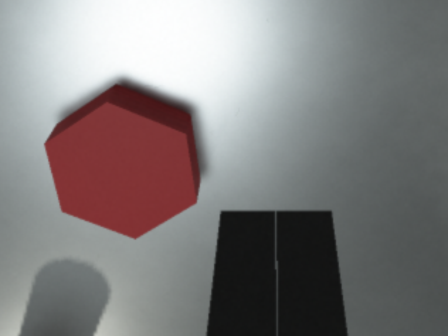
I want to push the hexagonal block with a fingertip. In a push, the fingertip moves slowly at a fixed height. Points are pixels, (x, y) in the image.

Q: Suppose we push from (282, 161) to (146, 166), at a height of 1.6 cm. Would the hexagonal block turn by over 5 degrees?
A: No
